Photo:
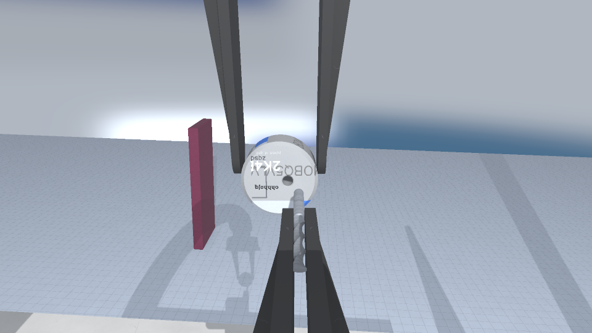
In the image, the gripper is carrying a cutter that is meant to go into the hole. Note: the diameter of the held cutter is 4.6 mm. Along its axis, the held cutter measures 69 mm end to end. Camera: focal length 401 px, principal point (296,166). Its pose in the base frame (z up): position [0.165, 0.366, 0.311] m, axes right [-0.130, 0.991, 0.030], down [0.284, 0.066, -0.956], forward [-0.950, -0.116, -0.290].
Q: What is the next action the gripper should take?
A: Move the cutter 5 mm to the left and 2 mm toward the viewer. Then push it straight in.

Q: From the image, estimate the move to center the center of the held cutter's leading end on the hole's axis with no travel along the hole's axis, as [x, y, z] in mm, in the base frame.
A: [0.6, -5.4, 1.9]

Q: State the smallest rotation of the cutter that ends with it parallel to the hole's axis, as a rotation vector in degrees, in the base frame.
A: [0, 0, 0]

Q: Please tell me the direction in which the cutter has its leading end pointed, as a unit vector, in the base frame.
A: [-0.99, -0.13, -0.02]

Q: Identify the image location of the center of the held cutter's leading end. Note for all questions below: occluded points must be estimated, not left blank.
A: (298,193)

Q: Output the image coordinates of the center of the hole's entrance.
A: (287,181)

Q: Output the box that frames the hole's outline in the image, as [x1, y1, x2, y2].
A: [282, 176, 292, 186]

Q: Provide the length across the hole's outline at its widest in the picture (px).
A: 11 px

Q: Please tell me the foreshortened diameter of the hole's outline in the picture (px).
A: 10 px

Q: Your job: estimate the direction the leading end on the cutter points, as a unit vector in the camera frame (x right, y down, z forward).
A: [0.00, -0.27, 0.96]

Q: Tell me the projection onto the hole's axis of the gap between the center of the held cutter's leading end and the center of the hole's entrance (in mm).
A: 12 mm

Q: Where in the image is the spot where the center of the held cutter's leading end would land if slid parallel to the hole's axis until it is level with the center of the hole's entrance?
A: (298,185)

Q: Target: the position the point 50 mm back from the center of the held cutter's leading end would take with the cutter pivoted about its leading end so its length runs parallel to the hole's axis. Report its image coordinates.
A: (299,240)
